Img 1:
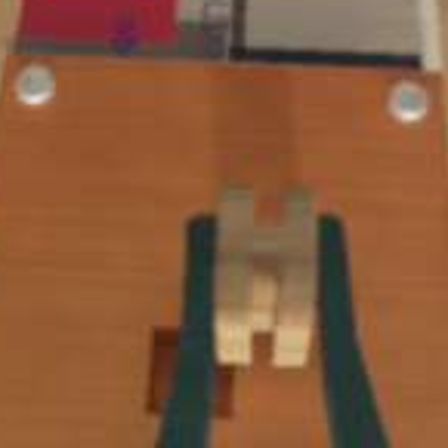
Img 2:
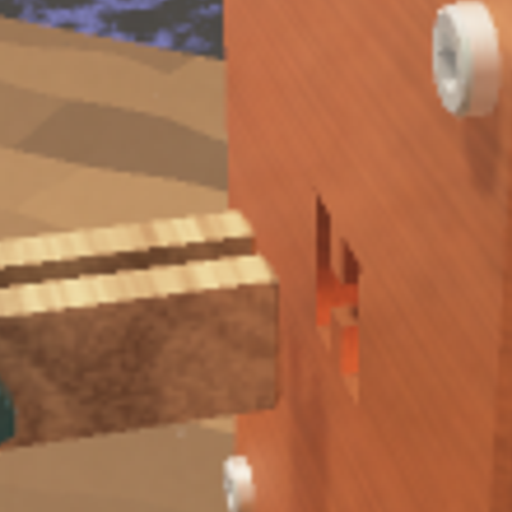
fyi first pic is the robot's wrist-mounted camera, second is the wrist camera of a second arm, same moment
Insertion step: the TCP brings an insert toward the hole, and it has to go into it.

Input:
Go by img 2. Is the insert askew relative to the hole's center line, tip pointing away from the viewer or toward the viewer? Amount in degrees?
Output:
0 degrees

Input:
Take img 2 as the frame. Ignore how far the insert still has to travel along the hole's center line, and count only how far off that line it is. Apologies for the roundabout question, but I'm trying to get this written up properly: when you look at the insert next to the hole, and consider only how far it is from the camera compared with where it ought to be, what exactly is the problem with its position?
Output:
It's too far from the camera

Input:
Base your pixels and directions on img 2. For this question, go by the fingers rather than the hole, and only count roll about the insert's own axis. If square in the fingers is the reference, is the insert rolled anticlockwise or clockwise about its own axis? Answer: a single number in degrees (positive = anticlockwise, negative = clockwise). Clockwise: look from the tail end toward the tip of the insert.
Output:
-3
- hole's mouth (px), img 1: (191, 367)
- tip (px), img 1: (262, 318)
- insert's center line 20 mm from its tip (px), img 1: (265, 272)
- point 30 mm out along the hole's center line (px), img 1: (183, 303)
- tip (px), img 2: (264, 307)
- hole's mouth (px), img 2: (336, 296)
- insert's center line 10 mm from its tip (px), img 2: (129, 326)
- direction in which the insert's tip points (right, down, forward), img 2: [0.96, -0.14, 0.23]
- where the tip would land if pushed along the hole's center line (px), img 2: (303, 302)
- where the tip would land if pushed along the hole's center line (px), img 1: (262, 324)

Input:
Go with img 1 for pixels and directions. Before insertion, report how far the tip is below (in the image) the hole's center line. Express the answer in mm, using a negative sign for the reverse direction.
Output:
-5
